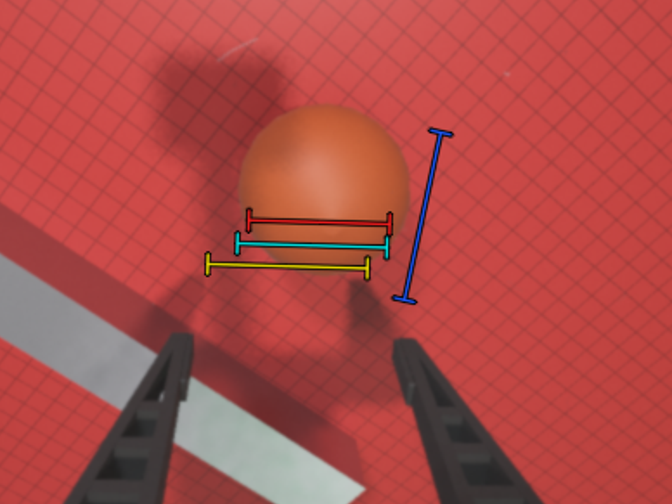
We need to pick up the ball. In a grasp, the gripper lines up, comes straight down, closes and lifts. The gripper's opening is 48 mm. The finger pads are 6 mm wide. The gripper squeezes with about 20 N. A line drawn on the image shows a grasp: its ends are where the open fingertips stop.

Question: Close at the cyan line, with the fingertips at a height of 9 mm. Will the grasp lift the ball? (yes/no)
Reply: no
